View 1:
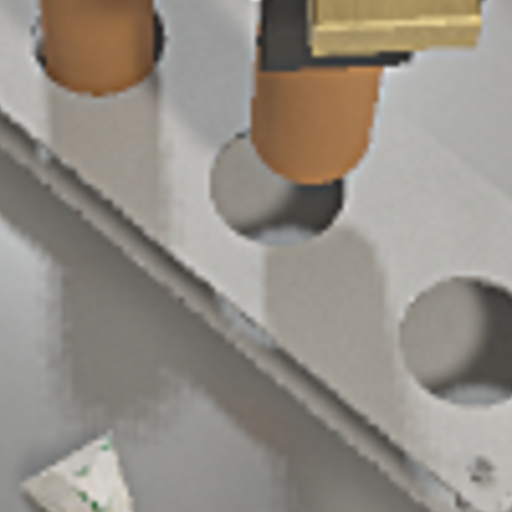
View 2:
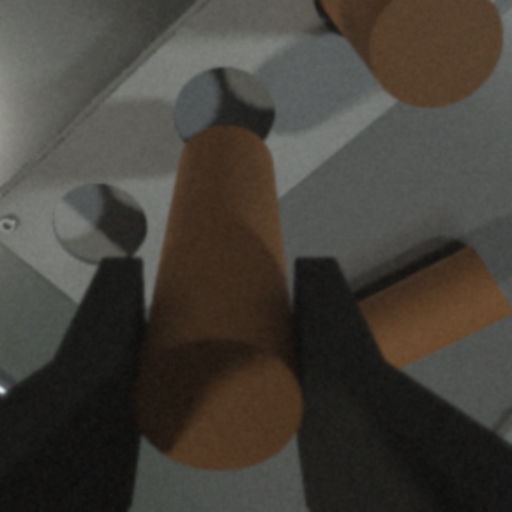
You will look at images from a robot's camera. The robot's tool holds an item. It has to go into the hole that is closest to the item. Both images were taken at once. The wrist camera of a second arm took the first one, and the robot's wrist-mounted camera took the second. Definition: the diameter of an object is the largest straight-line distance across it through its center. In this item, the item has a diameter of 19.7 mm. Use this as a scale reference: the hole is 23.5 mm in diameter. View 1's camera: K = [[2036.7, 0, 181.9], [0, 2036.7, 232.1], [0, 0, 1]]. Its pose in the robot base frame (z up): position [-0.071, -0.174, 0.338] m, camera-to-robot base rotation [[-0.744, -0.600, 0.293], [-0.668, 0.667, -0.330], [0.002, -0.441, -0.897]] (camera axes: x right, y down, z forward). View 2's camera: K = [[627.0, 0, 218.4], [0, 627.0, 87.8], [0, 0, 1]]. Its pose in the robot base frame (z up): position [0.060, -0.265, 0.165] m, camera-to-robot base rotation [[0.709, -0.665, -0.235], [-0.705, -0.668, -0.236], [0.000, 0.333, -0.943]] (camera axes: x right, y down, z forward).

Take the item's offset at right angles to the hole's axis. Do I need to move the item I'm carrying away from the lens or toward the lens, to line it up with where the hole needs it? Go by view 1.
I need to move it toward the lens.
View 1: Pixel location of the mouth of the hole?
(277, 184)
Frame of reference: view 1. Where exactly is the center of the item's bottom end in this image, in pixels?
(310, 129)
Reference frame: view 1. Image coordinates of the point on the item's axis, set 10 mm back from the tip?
(314, 100)
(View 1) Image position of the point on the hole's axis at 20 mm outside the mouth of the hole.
(283, 126)
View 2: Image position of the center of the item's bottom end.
(226, 168)
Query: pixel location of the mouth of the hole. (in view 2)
(224, 115)
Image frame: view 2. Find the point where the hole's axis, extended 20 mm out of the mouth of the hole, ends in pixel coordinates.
(225, 152)
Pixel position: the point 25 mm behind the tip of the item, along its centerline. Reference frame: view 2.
(223, 235)
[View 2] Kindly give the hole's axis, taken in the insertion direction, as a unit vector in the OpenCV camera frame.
[0.00, -0.33, 0.94]
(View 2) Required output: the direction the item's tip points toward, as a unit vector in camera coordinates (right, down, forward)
[0.03, -0.33, 0.94]
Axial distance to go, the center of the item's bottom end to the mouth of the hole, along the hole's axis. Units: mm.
18 mm
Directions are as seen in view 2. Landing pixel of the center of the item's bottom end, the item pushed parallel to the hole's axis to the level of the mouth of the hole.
(225, 133)
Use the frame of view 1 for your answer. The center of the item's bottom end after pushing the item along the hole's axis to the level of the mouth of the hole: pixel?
(304, 181)
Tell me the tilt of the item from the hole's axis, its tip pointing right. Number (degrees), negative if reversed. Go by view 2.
2
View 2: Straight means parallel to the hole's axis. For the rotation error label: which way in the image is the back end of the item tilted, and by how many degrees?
Left, 2°
